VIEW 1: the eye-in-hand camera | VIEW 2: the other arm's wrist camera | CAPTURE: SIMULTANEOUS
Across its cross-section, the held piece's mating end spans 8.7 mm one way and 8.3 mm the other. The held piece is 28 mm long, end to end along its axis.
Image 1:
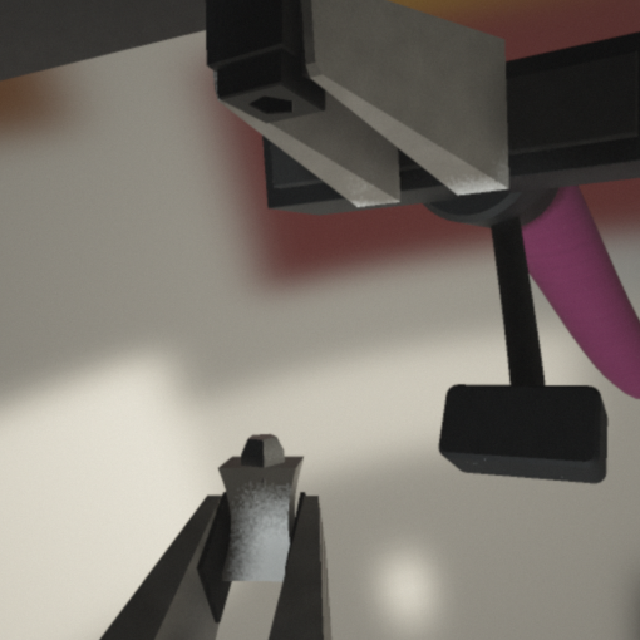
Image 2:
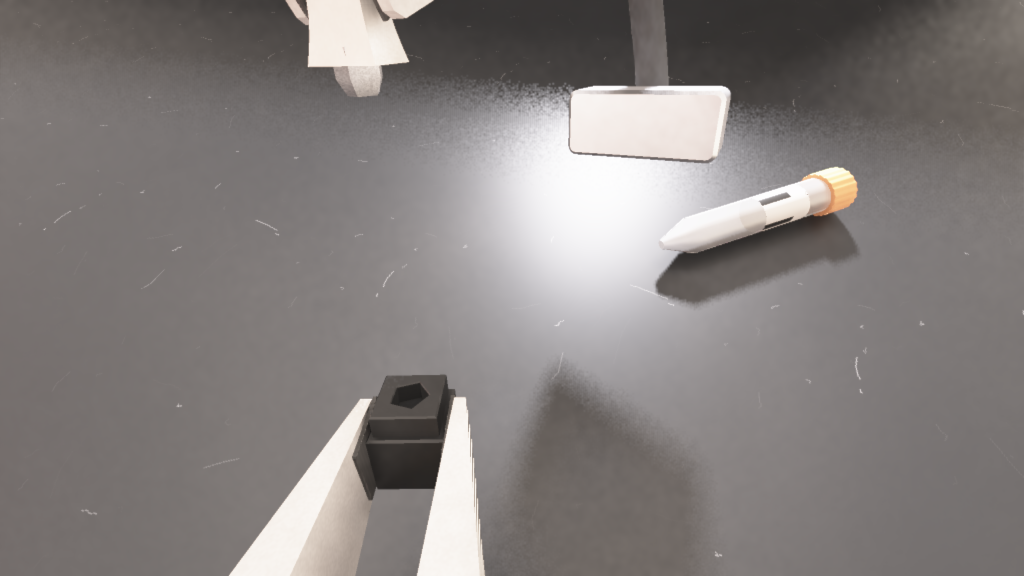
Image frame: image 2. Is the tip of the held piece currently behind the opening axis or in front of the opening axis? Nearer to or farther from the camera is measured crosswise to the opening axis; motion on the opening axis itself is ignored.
behind

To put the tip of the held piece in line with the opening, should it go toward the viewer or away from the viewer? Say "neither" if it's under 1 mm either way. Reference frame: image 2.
toward

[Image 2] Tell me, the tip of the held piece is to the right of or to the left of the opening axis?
right

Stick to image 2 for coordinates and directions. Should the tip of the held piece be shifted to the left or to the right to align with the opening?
left

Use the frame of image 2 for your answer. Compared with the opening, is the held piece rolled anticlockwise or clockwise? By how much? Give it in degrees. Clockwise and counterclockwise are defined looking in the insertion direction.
clockwise, 24°

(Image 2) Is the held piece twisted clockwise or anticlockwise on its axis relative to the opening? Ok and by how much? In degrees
clockwise, 24°
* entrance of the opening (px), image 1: (273, 105)
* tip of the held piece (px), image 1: (262, 436)
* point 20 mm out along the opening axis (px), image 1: (274, 200)
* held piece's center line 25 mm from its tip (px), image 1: (264, 555)
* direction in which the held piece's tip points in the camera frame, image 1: [-0.01, -1.00, -0.04]
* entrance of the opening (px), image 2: (409, 394)
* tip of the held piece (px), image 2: (364, 95)
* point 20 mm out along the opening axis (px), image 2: (397, 328)
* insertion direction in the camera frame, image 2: [0.03, 0.88, 0.47]
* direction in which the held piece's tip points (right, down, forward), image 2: [0.04, 0.87, 0.48]
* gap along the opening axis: 69.9 mm
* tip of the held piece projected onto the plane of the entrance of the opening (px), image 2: (415, 380)
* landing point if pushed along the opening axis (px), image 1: (258, 96)
